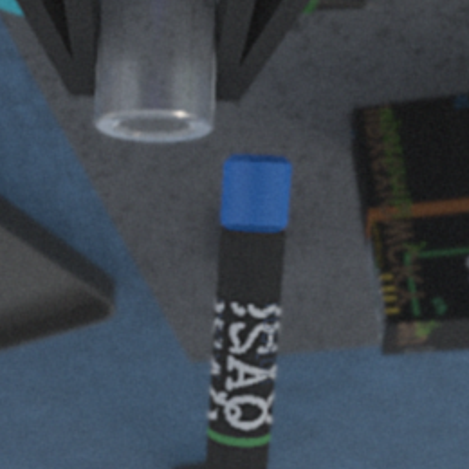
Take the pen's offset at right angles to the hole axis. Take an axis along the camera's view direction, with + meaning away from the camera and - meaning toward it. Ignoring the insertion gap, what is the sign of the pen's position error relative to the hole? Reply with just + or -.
+

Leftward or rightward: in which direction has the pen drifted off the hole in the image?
Rightward

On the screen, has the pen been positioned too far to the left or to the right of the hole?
It has been positioned too far to the right.

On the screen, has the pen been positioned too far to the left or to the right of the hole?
It has been positioned too far to the right.

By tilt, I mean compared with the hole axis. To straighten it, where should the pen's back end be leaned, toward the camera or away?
It should be leaned toward the camera.

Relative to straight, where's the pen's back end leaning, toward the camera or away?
It's leaning away from the camera.
